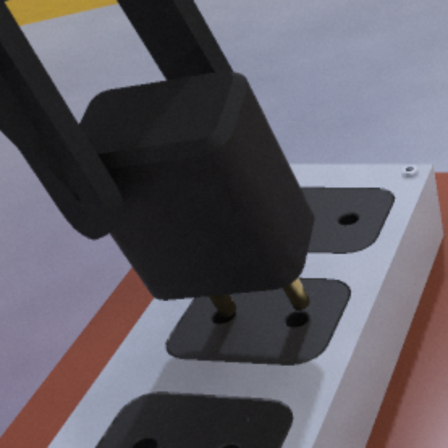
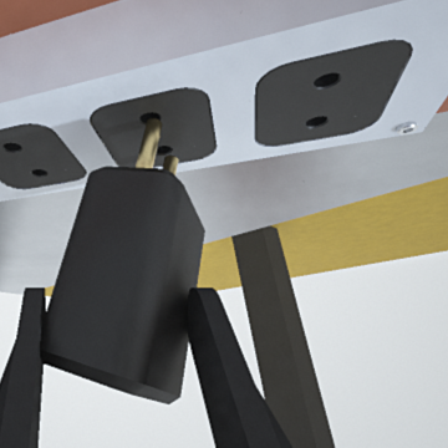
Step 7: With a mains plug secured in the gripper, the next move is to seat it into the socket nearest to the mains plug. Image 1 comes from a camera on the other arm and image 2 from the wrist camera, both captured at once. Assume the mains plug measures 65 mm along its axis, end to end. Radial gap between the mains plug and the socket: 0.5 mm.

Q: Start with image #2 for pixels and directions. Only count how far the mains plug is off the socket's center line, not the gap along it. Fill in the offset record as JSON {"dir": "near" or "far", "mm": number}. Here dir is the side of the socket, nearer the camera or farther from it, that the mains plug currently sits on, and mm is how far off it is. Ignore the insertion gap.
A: {"dir": "far", "mm": 1}

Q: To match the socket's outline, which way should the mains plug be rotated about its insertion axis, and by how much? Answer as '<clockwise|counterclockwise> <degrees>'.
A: clockwise 4.7

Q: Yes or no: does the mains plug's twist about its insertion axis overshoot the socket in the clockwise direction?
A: No

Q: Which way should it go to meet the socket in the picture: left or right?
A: Left

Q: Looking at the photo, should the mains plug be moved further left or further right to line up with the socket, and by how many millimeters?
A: Further left, 2 mm

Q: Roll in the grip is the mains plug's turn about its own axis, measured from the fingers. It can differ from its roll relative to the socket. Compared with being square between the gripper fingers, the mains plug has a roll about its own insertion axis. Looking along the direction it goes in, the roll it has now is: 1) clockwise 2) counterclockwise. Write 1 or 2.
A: 2

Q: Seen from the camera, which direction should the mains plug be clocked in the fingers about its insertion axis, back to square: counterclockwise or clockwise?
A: clockwise

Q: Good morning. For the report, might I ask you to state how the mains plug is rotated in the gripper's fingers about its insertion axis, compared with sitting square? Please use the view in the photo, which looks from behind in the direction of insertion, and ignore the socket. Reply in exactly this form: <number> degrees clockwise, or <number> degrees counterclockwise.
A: 26.3 degrees counterclockwise

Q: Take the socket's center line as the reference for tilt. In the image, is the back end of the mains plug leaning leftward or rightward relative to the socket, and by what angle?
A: Leftward, 16.6°

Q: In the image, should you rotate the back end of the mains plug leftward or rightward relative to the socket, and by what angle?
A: Rightward, 16.6°

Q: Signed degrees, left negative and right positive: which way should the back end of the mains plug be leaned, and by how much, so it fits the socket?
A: +16.6°
